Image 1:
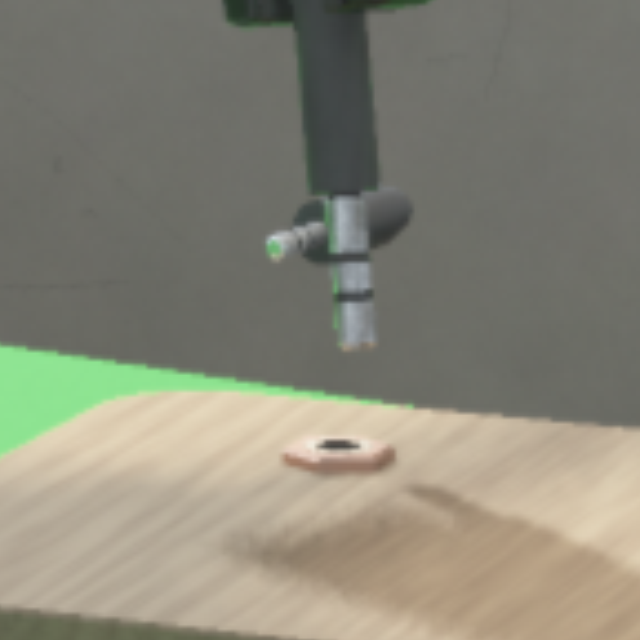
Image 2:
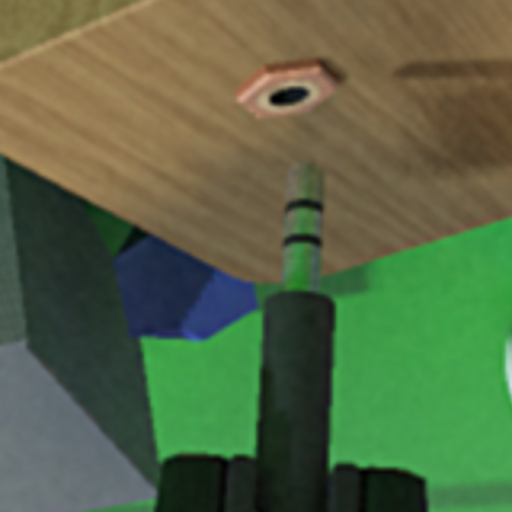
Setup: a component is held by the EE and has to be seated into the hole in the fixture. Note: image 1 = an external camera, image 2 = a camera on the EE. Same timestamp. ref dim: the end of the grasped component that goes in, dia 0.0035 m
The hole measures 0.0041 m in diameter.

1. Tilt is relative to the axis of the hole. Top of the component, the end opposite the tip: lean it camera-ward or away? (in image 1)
Camera-ward
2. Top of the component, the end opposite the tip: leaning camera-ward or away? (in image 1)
Away
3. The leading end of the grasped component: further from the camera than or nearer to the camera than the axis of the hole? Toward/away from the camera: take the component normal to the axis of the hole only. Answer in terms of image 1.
Further
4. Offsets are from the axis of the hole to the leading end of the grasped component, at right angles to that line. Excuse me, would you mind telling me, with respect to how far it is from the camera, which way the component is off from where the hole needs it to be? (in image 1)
Too far from the camera
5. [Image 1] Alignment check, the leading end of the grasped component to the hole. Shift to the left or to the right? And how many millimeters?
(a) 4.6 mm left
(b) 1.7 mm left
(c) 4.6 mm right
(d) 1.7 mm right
b
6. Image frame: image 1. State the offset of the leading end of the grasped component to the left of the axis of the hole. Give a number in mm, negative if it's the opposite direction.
-1.7
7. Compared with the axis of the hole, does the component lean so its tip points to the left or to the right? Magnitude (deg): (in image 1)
Right, 5°
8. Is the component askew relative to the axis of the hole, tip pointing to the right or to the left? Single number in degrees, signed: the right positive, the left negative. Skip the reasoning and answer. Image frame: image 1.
5
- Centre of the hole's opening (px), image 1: (338, 446)
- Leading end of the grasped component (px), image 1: (358, 349)
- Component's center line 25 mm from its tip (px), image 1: (334, 69)
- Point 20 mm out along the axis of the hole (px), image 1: (340, 225)
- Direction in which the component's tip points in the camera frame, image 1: [0.08, 1.00, -0.01]
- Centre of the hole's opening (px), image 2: (289, 96)
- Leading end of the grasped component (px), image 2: (306, 167)
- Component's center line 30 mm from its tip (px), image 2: (291, 473)
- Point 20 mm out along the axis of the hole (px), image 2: (325, 288)
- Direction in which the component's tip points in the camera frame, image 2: [0.09, -0.94, 0.33]
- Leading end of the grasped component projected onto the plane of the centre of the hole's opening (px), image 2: (291, 85)
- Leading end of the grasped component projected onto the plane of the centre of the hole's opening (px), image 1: (357, 442)
